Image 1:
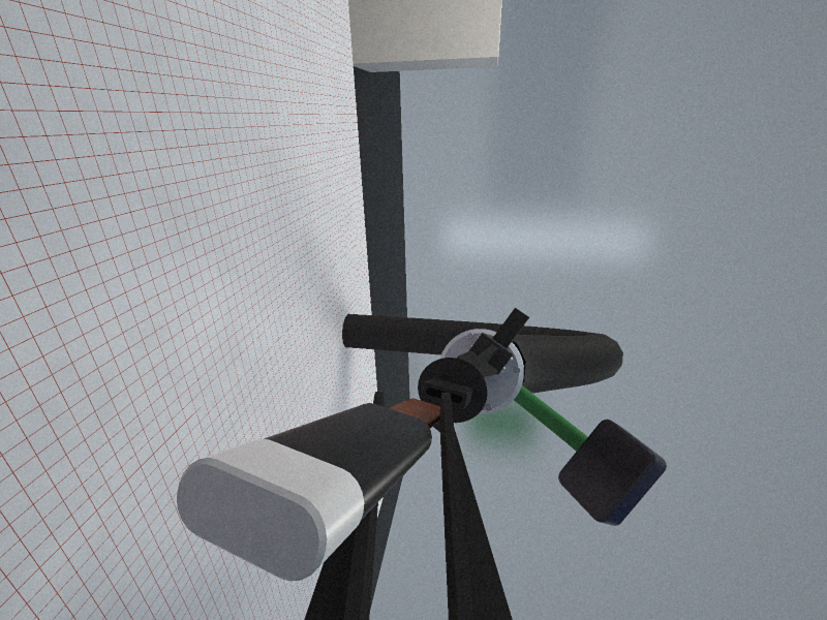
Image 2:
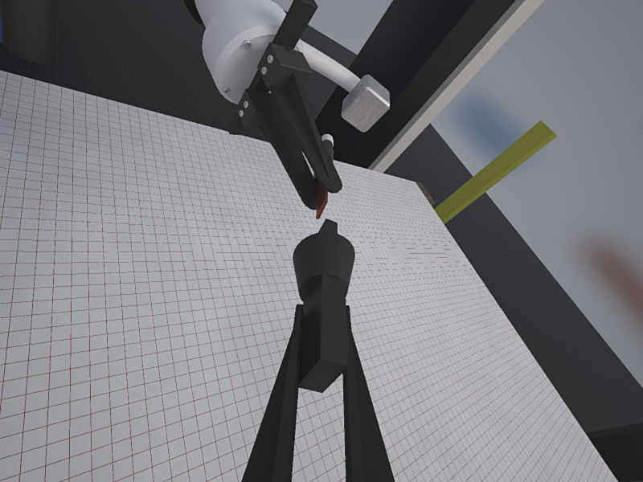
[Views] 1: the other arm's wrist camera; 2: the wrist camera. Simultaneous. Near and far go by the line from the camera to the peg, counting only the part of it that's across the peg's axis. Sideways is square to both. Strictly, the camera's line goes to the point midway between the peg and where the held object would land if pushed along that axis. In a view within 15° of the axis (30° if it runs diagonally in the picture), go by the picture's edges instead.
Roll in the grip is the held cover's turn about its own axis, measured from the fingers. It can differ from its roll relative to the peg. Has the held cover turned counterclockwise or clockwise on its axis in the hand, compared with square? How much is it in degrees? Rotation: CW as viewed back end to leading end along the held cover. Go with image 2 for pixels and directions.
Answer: Clockwise, 23°
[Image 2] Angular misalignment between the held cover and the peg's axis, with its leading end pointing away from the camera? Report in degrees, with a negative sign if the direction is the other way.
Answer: -1
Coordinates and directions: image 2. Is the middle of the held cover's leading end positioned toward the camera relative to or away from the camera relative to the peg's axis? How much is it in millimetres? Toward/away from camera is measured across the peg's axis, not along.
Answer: 0 mm
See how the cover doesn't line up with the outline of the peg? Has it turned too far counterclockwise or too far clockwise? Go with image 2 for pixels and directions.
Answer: clockwise
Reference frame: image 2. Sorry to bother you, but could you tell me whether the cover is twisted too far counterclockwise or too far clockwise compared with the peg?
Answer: Clockwise
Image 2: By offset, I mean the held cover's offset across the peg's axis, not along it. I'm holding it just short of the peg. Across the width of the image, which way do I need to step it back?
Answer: To the left.
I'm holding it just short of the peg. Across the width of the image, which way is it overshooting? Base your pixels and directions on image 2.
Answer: To the right.
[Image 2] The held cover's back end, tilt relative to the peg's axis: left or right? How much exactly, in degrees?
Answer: 0°
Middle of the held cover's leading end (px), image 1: (443, 395)
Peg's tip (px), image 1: (428, 406)
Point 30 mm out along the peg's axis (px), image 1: (445, 396)
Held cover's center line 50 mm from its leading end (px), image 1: (462, 382)
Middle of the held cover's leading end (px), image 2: (324, 233)
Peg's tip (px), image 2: (321, 209)
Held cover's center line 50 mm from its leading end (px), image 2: (322, 316)
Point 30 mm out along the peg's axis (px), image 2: (320, 244)
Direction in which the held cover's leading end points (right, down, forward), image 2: [0.02, -0.63, 0.77]
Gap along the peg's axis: 21 mm
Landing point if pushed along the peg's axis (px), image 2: (324, 210)
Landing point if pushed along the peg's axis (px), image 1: (431, 402)
